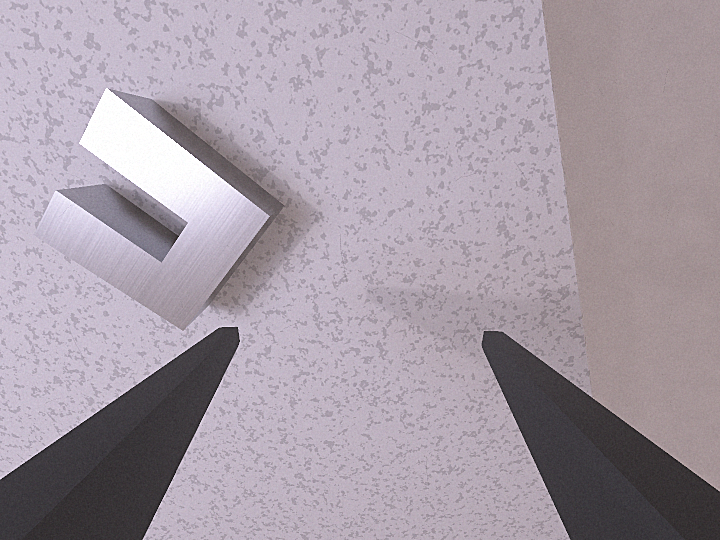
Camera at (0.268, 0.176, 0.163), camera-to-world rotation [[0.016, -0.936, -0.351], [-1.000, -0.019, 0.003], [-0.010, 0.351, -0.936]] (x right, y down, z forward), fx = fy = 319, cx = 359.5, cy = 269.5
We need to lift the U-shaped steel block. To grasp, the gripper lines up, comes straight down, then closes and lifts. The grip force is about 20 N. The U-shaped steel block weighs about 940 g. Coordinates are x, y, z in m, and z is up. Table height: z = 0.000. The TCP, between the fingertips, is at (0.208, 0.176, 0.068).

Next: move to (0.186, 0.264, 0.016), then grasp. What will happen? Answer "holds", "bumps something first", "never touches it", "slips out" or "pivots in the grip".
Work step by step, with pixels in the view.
Open fingertips: (111, 312) and (271, 314)
Their height above the table: 0.016 m
Way in: clear.
The fingers overlap it by 0.012 m from their tips.
They meet a corner or a slope.
That's too steep for friction to hold.
Answer: slips out

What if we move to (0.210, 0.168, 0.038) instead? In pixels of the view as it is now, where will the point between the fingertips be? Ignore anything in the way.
(379, 294)

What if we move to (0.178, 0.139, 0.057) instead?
(450, 386)
